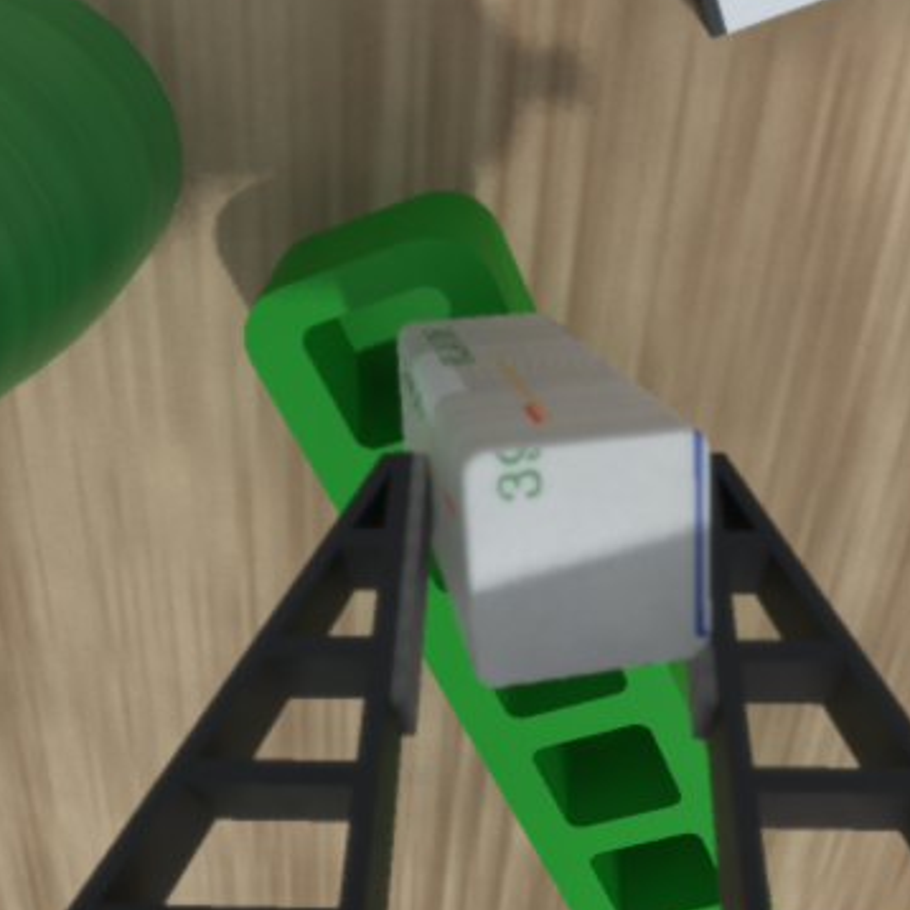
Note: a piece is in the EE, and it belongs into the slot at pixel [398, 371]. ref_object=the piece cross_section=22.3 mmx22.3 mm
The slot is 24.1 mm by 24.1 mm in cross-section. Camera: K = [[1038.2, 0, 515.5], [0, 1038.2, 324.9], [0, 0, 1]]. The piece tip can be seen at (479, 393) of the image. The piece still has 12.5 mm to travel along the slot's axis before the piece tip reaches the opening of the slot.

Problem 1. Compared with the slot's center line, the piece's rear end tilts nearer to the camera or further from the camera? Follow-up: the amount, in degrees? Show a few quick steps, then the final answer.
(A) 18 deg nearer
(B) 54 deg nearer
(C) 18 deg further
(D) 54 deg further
Tip at (479, 393)
50 mm back along its center line: (567, 522)
If it were straight, that would be at (447, 648)
The difference has a component of 123.1 px nearer to the camera
At about 7.91 px/mm, that's 123.1 / 7.91 = 15.6 mm
Its rear end leans asin(15.6 / 50) = 18° that way, so its tip points further from the camera
Answer: A

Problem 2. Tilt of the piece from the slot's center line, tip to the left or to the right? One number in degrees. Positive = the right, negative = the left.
-10

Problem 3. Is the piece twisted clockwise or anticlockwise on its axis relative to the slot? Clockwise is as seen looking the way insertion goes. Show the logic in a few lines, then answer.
Across its tip, its midline runs from (401, 400) to (554, 385)
Matched to the slot, that would run from (408, 426) to (548, 359)
So it's rolled about 21° clockwise
Answer: clockwise

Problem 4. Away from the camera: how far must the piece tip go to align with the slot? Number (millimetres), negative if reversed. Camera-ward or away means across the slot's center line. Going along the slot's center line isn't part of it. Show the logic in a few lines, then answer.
Tip at (479, 393), slot at (398, 371)
Gap along the axis ≈ 12.5 mm
Pushed straight in, it lands at (484, 351)
Its miss has a component of 35.6 px nearer to the camera
Scale that way ≈ 5.61 px/mm
Offset = 35.6 / 5.61 = 6.3 mm
Answer: +6.3
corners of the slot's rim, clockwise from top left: (294, 331), (438, 280), (499, 409), (362, 454)
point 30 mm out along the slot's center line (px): (368, 485)
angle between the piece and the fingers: 42 deg
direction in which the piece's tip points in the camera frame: [-0.21, -0.19, 0.96]
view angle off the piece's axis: 18 deg
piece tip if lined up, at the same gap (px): (387, 413)
